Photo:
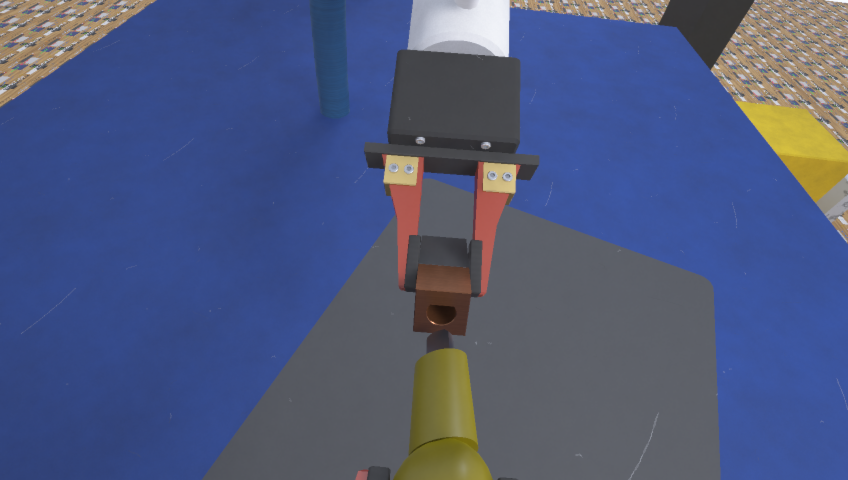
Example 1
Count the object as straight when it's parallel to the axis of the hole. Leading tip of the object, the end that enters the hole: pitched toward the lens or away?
Away
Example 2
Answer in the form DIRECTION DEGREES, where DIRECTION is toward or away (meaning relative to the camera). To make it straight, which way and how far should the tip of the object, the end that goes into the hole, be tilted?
toward 8
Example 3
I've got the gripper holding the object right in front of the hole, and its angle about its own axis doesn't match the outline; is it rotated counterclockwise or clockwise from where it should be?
It's rotated 23° counterclockwise from where it should be.
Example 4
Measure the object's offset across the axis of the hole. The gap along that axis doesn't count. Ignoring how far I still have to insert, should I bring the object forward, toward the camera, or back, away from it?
I should bring it forward.
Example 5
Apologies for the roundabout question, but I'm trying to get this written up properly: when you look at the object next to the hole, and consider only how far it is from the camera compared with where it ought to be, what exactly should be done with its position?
Move it closer to the camera
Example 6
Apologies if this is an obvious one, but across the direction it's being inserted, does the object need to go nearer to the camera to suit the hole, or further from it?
nearer
